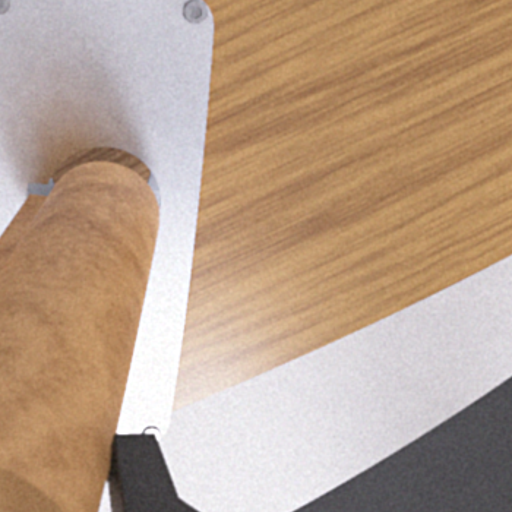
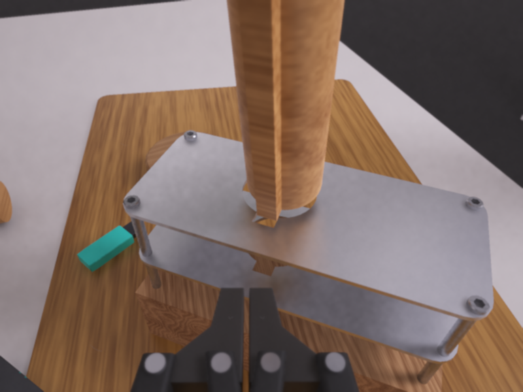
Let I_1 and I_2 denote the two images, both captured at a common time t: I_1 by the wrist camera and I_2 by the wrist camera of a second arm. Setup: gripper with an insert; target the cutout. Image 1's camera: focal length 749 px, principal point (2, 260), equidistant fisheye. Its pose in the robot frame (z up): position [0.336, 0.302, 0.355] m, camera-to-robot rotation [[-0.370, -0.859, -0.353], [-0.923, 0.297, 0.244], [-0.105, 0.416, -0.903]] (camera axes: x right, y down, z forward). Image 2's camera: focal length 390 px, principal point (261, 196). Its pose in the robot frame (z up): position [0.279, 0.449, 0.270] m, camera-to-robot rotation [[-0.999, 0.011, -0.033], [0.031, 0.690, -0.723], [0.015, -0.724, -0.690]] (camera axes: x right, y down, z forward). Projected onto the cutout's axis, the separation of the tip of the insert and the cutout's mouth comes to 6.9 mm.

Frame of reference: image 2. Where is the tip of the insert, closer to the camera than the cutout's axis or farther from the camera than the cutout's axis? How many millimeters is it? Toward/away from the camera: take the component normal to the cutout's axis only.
0 mm
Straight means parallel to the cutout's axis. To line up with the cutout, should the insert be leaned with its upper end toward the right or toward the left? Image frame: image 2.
Its upper end should be leaned toward the right.
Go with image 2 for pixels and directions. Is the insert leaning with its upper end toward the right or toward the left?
Its upper end is leaning toward the left.
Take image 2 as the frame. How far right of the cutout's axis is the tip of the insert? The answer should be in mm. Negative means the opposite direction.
2
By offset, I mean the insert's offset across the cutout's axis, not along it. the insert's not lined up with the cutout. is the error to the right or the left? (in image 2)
to the right
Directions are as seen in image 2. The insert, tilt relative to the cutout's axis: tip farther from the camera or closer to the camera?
Farther
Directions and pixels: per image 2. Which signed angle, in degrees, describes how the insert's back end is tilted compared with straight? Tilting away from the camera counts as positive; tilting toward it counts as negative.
-8.6°
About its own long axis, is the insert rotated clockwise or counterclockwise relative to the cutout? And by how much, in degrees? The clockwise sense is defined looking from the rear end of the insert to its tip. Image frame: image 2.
Clockwise, 1.0°
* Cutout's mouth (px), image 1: (103, 202)
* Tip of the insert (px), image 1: (103, 216)
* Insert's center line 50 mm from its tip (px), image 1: (71, 296)
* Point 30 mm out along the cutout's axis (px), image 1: (105, 243)
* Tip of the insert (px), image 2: (284, 180)
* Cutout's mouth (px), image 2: (279, 190)
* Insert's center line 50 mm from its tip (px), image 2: (284, 81)
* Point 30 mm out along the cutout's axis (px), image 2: (283, 134)
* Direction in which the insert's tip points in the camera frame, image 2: [0.04, 0.62, 0.79]
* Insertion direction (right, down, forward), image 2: [-0.02, 0.72, 0.69]
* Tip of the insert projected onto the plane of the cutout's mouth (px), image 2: (283, 191)
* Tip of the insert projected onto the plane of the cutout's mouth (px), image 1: (102, 208)
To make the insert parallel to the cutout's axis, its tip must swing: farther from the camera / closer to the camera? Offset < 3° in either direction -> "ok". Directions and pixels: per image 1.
ok
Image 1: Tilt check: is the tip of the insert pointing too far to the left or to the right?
right
